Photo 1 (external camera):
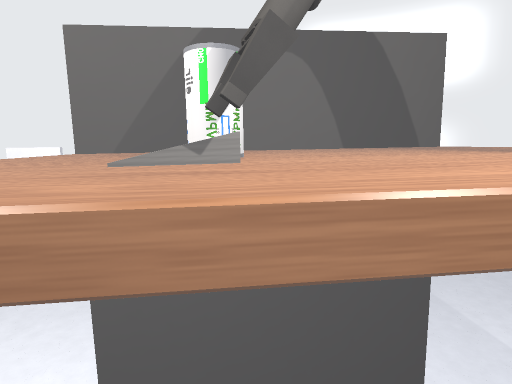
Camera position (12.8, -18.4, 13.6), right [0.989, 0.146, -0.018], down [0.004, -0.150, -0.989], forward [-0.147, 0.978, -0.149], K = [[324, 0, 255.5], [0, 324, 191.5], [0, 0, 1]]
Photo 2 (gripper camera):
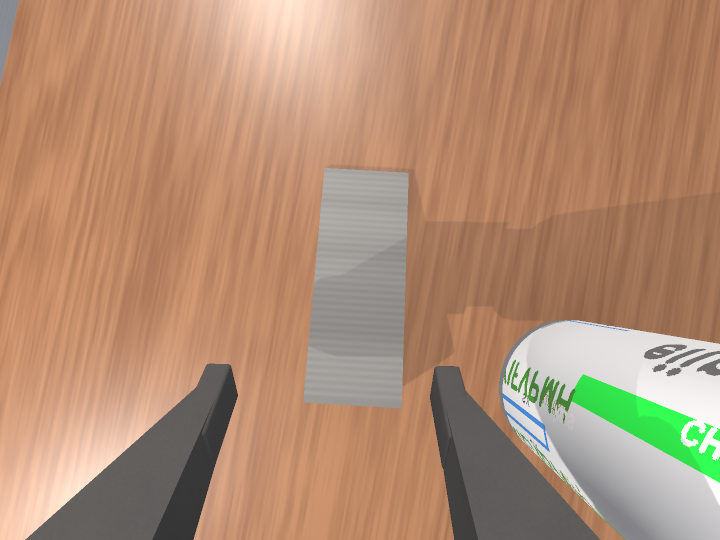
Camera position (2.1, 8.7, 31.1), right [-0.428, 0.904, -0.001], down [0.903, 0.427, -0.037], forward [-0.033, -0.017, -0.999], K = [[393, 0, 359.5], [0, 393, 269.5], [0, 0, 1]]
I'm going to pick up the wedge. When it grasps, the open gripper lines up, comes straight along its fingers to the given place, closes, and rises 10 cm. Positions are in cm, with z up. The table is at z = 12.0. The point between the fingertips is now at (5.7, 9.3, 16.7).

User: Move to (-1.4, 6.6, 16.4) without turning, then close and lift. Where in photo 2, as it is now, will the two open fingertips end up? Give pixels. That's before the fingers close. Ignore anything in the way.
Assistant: (254, 174) and (443, 176)

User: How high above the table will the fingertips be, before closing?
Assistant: 4.4 cm

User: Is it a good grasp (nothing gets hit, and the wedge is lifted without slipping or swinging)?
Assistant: No.

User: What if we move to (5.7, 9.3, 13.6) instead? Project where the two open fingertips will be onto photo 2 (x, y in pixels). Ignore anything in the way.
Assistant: (257, 363) and (419, 364)

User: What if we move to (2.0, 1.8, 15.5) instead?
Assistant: (115, 206) and (293, 208)

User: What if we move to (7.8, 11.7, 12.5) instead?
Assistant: (288, 421) and (441, 422)

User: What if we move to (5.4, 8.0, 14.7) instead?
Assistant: (225, 348) and (397, 350)

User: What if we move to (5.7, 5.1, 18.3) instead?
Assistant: (102, 335) and (321, 337)
